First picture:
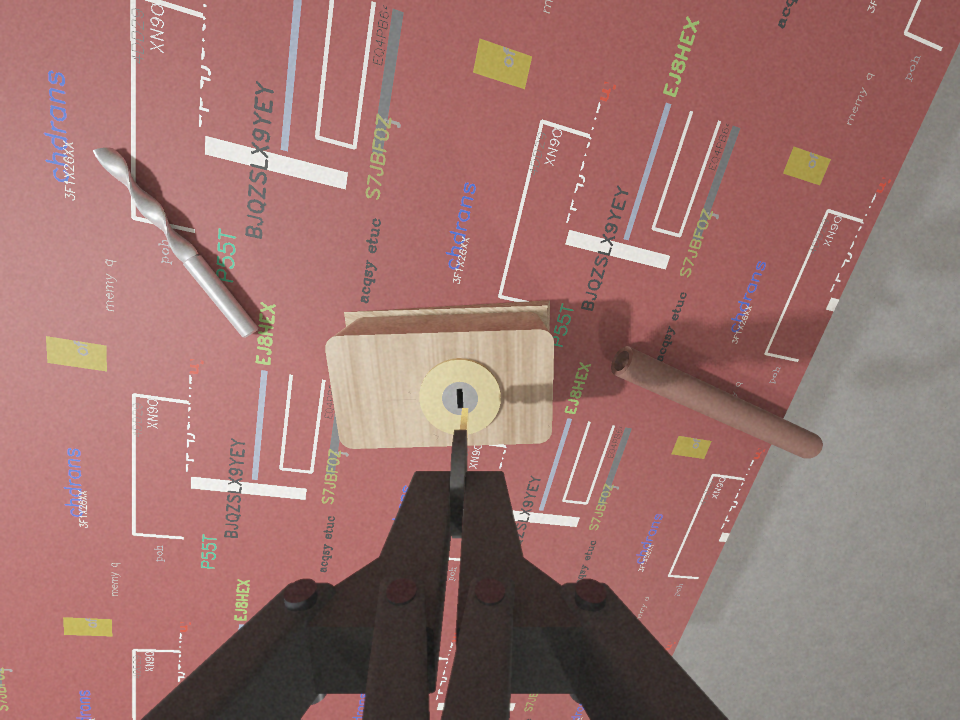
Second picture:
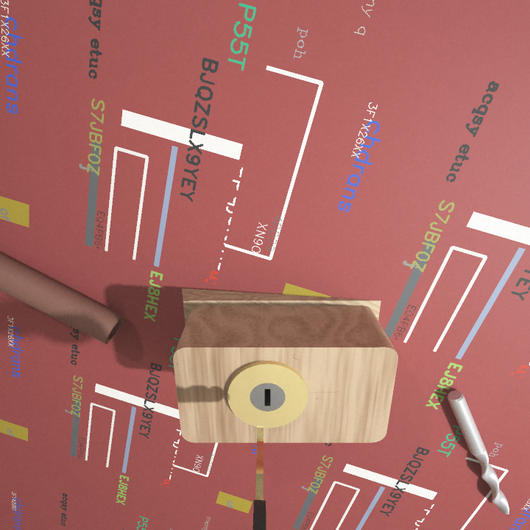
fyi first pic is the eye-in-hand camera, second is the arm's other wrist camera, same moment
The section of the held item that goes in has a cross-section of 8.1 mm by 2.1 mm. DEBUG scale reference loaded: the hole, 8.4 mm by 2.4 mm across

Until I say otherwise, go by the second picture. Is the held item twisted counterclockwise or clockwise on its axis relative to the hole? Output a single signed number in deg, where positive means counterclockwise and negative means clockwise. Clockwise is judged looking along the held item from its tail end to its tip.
-2
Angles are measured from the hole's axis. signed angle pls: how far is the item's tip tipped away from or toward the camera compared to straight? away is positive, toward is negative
-2°
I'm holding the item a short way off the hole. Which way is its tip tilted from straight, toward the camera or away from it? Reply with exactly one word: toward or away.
toward
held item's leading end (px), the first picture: (465, 415)
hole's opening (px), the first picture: (460, 398)
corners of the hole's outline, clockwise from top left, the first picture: (456, 388), (462, 388), (463, 408), (457, 408)
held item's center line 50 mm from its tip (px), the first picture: (458, 501)
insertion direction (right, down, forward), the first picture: [0.00, -0.31, 0.95]
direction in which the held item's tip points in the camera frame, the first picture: [0.00, -0.27, 0.96]
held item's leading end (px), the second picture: (260, 428)
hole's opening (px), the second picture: (267, 397)
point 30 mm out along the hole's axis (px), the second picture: (268, 463)
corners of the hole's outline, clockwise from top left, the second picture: (264, 388), (270, 388), (270, 405), (264, 405)
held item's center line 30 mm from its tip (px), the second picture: (258, 514)
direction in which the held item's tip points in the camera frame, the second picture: [0.00, -0.40, 0.92]
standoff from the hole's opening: 16 mm
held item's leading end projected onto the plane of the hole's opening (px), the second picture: (260, 397)
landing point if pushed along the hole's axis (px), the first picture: (466, 398)
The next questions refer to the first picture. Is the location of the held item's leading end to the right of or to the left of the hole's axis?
right
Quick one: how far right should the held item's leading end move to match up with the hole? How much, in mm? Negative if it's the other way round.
-3
